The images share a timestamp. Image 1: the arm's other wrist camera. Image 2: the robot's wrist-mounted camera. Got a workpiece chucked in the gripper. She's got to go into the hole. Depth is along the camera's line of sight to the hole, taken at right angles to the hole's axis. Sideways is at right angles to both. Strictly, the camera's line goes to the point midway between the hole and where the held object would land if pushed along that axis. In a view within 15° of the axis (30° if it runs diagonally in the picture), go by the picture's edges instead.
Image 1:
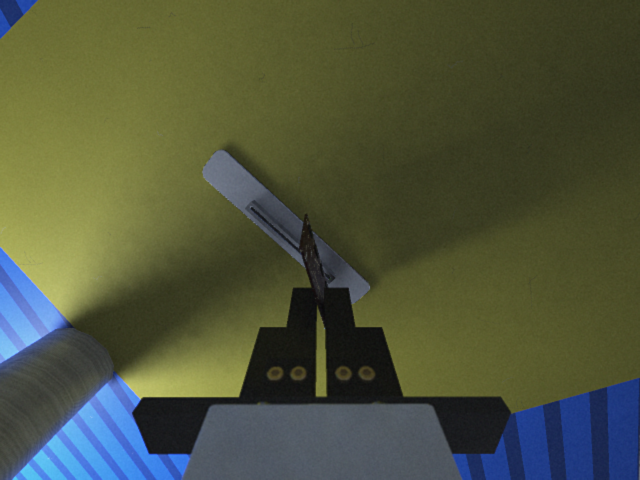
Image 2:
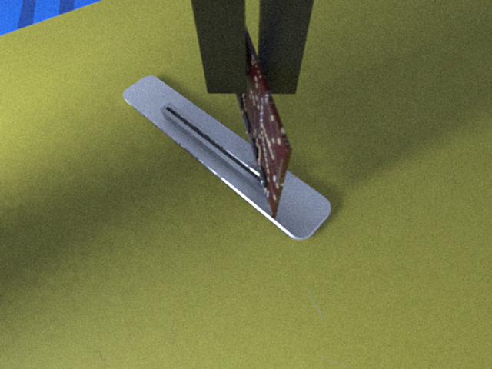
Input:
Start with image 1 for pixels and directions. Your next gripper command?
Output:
Tilt the workpiece's back end 6 degrees left and 2 degrees towards the camera, pivoting on its leading end. Turn it 32 degrees counterclockwise, as seen from its back end. Move the workpiece 25.1 mm left and 2.5 mm towards the camera. Then slide it straight in.
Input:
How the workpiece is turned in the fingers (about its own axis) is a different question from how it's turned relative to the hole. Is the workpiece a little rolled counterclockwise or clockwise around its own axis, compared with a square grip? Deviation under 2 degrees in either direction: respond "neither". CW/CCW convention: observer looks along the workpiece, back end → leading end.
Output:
Counterclockwise
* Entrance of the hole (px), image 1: [291, 244]
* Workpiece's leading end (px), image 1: [321, 264]
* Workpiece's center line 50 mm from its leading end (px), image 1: [321, 309]
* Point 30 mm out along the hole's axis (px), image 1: [282, 260]
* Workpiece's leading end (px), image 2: [251, 143]
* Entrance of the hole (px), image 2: [211, 141]
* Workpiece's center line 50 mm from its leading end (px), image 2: [252, 57]
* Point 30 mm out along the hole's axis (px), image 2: [197, 98]
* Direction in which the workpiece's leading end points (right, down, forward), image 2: [0.00, 0.44, 0.90]
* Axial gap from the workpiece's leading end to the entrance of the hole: 10.0 mm
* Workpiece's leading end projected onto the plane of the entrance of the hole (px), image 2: [253, 156]
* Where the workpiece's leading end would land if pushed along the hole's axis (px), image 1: [322, 259]
